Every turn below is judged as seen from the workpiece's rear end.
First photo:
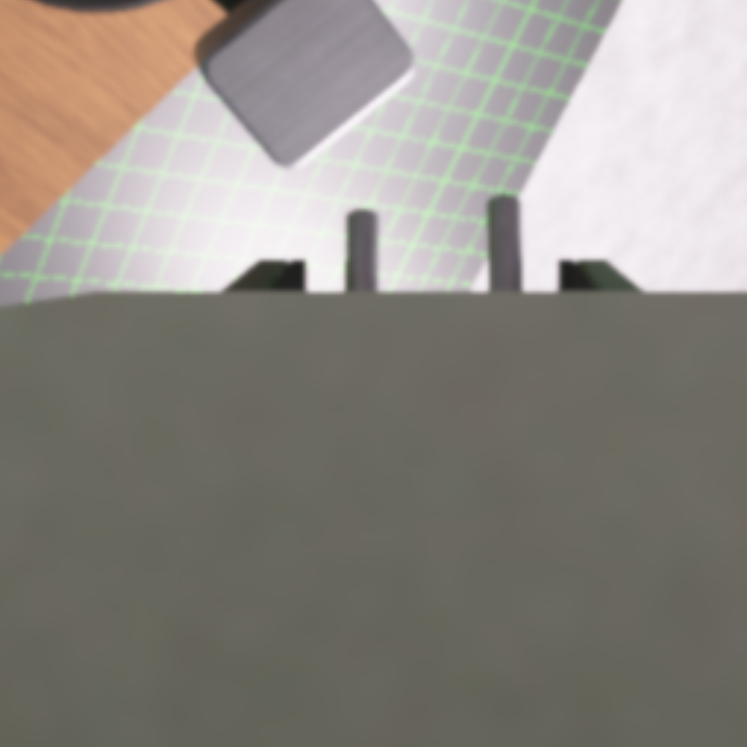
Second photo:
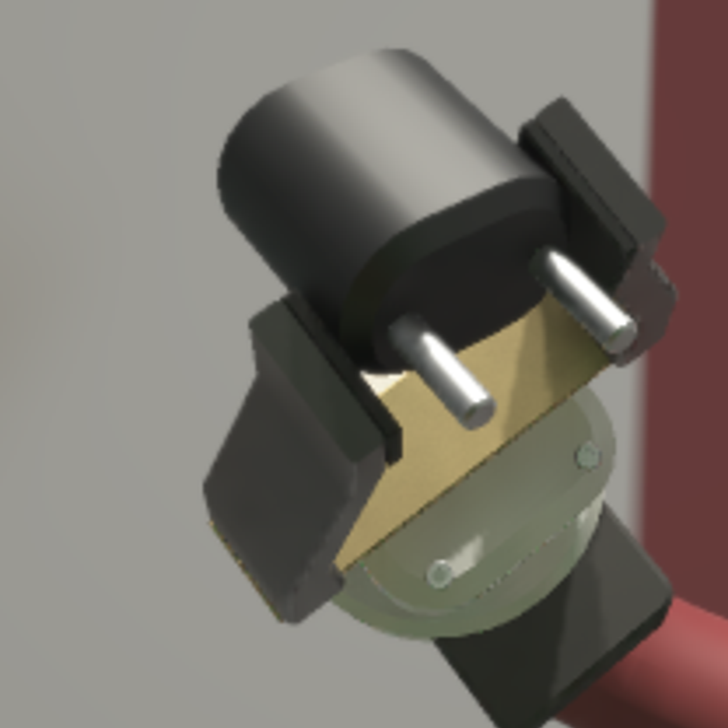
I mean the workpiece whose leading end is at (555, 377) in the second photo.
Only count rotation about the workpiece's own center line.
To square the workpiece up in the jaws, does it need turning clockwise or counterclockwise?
clockwise
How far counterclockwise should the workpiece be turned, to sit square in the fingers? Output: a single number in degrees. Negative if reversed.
-17
